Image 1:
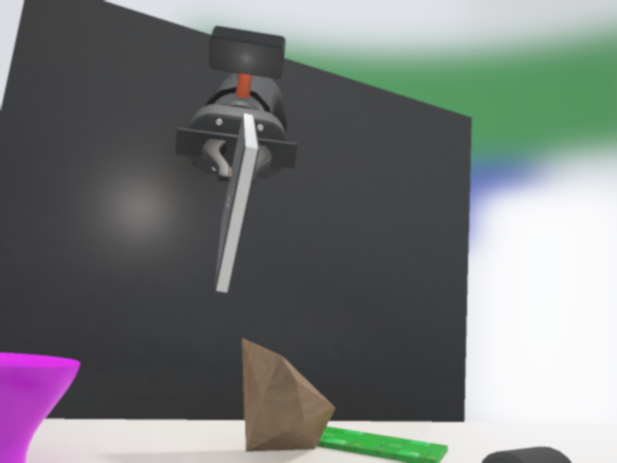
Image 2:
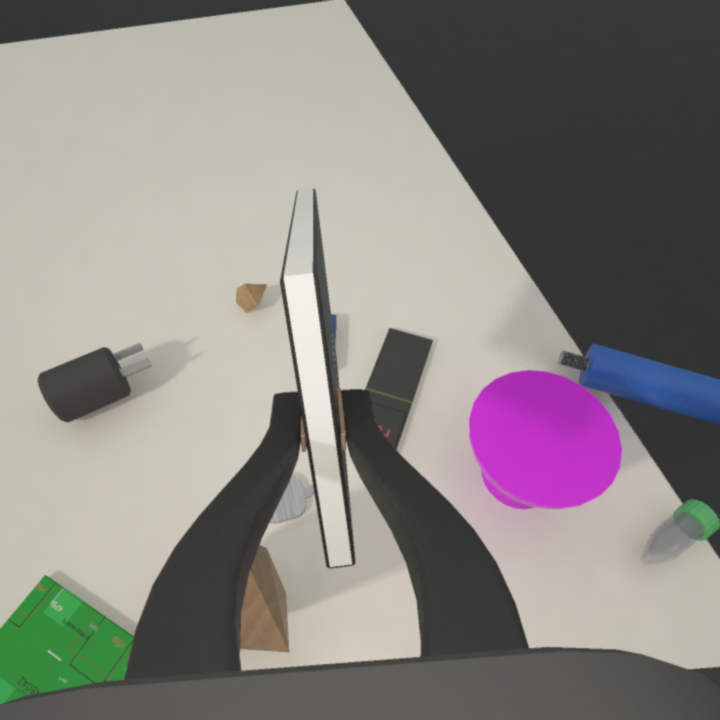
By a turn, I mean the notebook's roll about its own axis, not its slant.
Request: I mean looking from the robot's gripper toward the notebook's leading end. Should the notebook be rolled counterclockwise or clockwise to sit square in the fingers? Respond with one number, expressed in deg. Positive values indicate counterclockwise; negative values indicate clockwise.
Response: -5
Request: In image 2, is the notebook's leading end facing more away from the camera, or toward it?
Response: Away
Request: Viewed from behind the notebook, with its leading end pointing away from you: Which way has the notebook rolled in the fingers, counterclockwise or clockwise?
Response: Counterclockwise
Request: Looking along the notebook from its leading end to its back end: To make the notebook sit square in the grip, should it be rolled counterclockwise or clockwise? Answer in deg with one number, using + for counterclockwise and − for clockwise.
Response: 5
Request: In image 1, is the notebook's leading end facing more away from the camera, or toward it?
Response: Toward
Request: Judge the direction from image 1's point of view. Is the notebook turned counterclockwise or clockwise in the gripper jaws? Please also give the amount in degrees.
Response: 5 degrees clockwise
